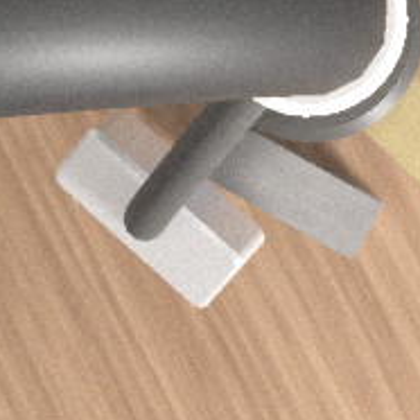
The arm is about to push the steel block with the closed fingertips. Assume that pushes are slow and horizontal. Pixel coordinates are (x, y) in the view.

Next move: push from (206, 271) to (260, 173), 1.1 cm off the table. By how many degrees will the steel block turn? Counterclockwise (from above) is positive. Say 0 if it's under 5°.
-22
